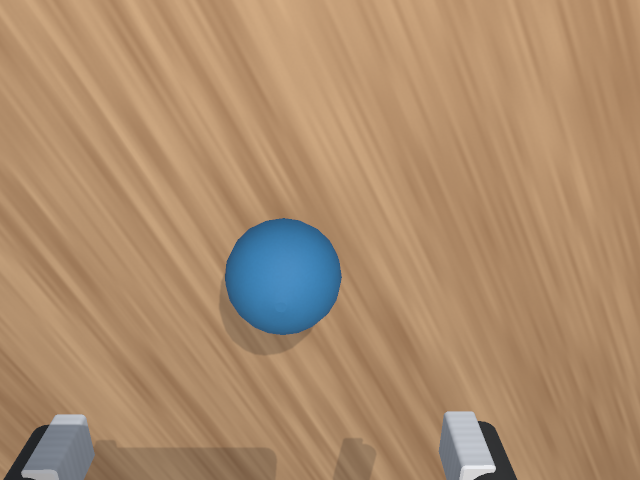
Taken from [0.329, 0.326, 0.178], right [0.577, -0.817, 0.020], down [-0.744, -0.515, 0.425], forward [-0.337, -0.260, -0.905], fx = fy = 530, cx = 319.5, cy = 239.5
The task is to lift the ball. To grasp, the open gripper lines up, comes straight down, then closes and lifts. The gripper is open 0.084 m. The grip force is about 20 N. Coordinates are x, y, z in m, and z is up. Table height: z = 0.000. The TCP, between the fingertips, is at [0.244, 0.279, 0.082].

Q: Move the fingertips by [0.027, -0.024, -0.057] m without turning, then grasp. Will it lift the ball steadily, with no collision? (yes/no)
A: no

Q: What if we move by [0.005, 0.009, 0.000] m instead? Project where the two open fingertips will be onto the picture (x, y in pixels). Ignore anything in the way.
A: [65, 406] and [426, 404]

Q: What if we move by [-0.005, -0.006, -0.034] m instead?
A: [144, 369] and [421, 367]

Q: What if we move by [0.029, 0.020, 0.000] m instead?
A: [63, 311] and [458, 310]

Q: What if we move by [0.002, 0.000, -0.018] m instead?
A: [118, 380] and [429, 378]

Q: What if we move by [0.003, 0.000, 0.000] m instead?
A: [97, 426] and [450, 423]

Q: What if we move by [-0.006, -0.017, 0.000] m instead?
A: [143, 476] and [475, 473]
